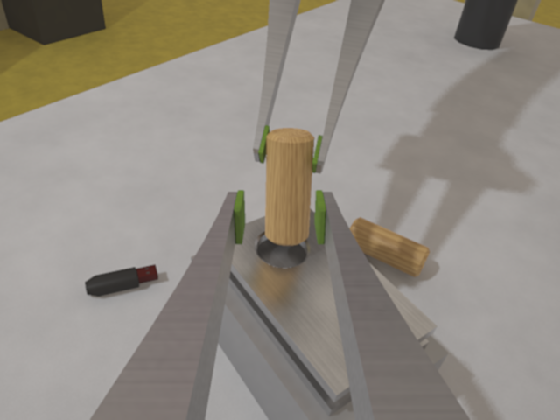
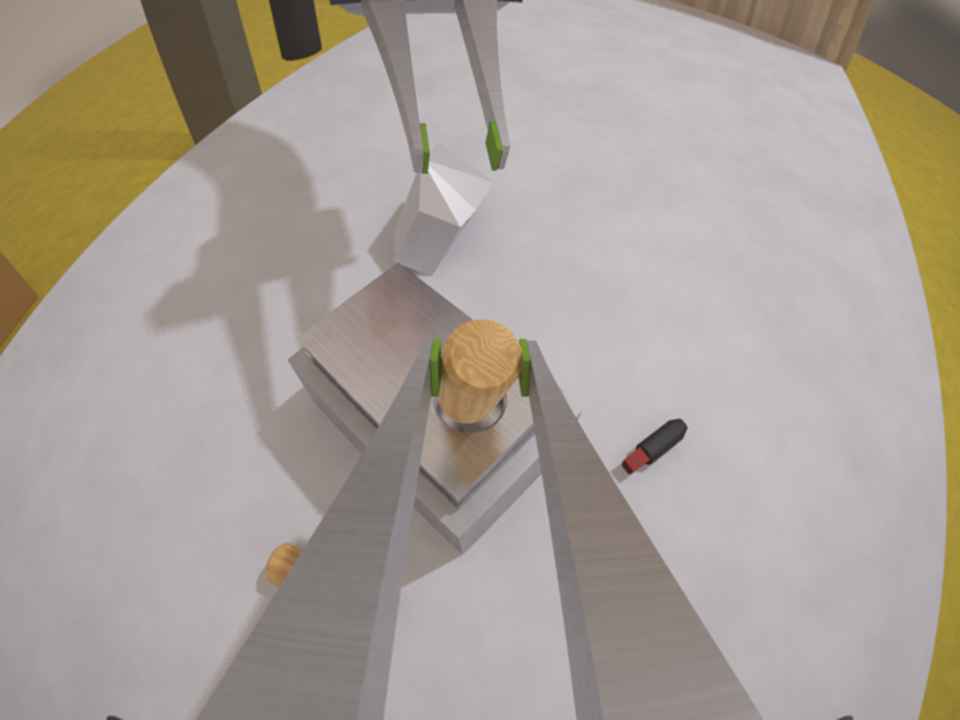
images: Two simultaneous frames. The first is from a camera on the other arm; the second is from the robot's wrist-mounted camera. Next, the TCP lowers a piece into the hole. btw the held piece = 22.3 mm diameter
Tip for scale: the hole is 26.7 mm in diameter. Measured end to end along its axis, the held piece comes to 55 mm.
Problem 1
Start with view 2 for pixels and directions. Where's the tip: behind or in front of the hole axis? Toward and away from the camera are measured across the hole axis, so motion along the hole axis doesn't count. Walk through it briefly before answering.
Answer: View 2: tip at [466, 395], hole at [470, 399]
View 1: tip at [286, 237], hole at [282, 246]
Let g be the gap along the axis, d the offset away from view 2's camera, and s the offset to the right in view 2
s ≈ -1.4 mm
In view 2 it looks 1.6 mm out along the axis: 0.46 g + 0.89 d + 0.01 s = 1.6
In view 1 it looks 5.2 mm out along the axis: 0.71 g - 0.71 d + 0.03 s = 5.2
Solving: g = 6.1 mm, d = -1.3 mm
So: In front
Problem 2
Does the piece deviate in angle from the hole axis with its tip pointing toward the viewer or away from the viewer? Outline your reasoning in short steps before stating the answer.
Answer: Tip at [466, 395]
50 mm back along its center line: [482, 359]
If it were straight, that would be at [462, 315]
The difference has a component of 40.1 px toward the viewer
At about 2.87 px/mm, that's 40.1 / 2.87 = 14.0 mm
Its upper end leans asin(14.0 / 50) = 16° that way, so its tip points away from the viewer
So: Away
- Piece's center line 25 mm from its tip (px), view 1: [288, 191]
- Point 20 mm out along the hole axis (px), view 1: [286, 218]
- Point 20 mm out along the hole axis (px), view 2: [469, 373]
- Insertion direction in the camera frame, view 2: [0.00, 0.53, 0.85]
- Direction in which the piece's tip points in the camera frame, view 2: [-0.12, 0.27, 0.96]
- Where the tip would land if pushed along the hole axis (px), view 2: [466, 402]
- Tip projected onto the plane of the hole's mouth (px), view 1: [285, 245]
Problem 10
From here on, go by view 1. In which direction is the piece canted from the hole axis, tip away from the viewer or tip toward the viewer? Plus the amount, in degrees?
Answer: 16° toward
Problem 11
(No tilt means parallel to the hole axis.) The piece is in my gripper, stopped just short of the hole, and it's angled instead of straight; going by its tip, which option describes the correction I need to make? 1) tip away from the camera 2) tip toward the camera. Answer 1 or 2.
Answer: 1
